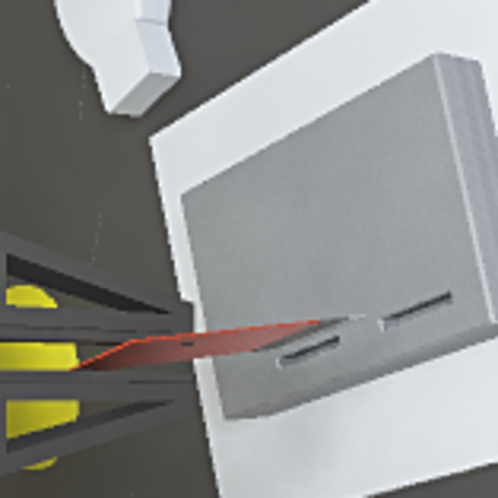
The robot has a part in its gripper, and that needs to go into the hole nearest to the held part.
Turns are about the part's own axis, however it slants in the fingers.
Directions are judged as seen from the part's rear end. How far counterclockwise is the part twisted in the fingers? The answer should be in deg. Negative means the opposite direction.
16

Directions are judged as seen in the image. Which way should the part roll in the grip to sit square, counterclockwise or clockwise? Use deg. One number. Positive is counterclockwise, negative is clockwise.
-16

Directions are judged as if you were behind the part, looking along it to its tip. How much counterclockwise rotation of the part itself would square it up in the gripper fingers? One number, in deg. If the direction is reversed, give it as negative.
-16

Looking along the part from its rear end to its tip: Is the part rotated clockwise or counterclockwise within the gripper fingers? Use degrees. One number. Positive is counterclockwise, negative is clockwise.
16
